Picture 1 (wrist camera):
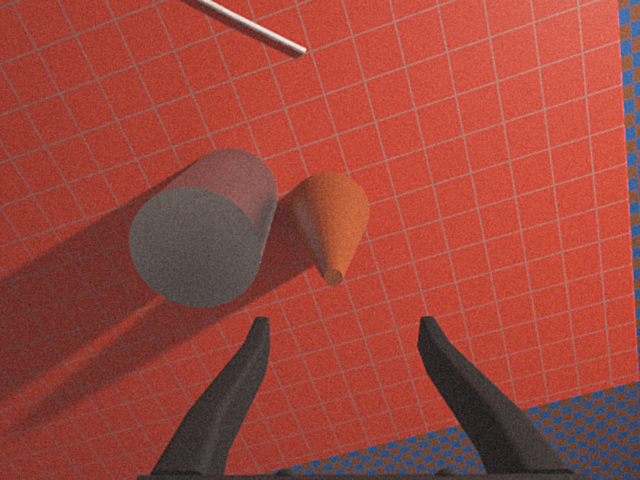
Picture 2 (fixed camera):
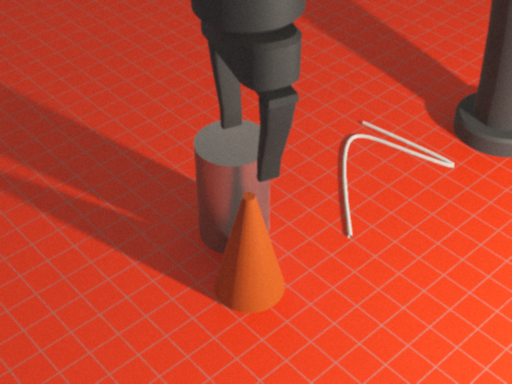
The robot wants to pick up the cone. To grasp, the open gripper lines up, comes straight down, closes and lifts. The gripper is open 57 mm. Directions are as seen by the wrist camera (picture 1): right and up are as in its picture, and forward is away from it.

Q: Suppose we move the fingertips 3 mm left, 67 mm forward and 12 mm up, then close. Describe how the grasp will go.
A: It slips out as the fingers close.
